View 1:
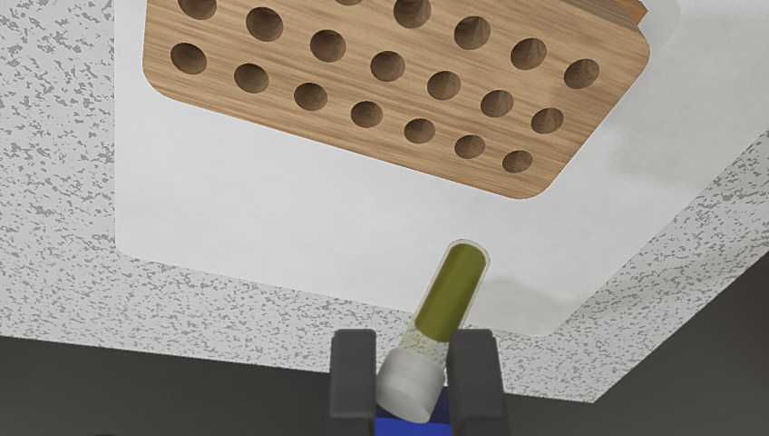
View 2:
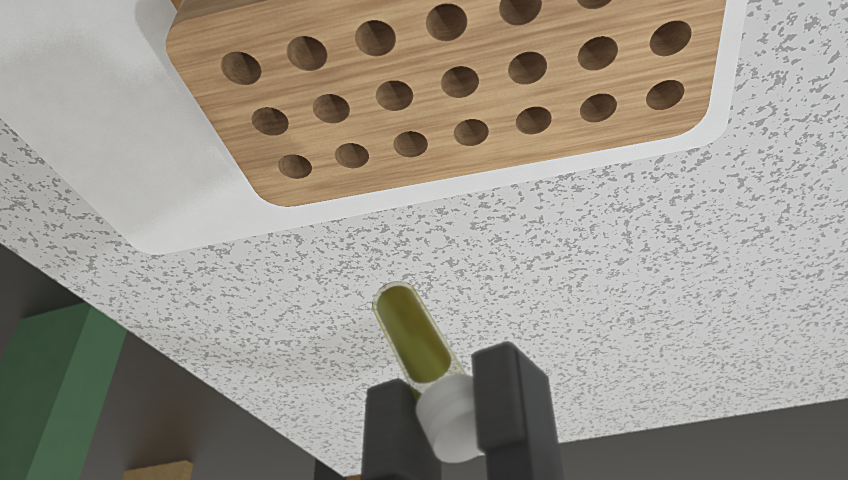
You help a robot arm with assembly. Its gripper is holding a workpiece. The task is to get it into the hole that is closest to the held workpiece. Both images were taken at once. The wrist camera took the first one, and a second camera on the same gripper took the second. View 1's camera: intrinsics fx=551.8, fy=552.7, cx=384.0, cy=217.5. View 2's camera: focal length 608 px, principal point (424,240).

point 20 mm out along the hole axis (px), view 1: (448,119)
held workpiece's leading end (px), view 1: (469,253)
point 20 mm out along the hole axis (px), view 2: (394,136)
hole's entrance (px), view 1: (443,85)
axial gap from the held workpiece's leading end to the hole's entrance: 79.5 mm
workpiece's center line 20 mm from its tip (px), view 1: (441,313)
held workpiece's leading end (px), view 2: (393,298)

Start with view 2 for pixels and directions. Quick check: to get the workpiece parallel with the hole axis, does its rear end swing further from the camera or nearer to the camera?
further
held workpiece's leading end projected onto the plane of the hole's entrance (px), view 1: (445,84)
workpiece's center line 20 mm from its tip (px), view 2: (422,351)

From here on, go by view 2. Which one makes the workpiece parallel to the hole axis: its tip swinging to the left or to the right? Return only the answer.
right

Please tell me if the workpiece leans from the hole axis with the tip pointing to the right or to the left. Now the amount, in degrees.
19° left
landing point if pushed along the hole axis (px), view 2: (394,97)
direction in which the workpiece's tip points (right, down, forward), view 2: [-0.36, -0.51, 0.78]
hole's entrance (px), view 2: (394,96)
